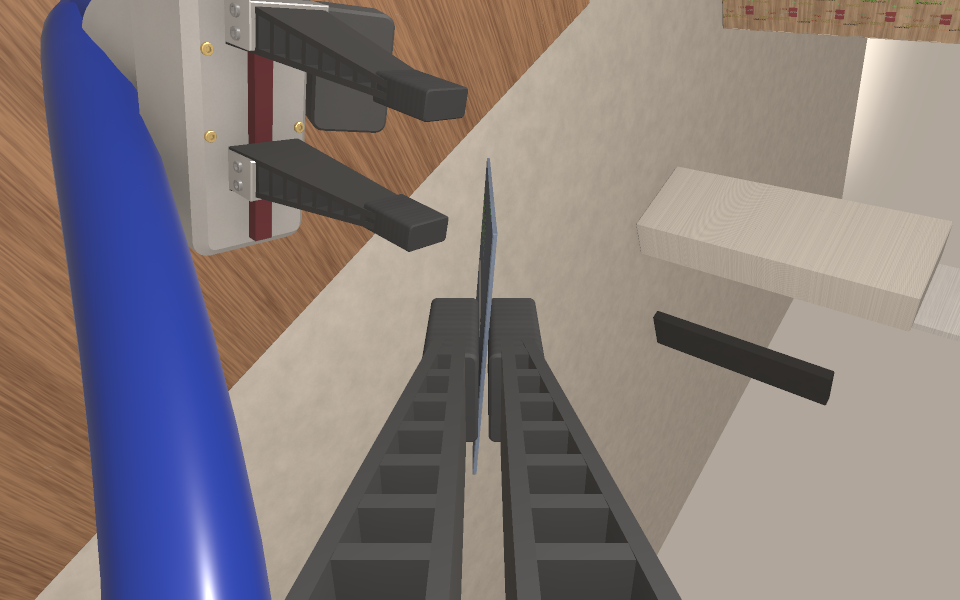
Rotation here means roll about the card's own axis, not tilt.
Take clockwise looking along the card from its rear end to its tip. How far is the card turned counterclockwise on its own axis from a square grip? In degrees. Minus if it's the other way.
-4

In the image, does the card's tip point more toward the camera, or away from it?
away
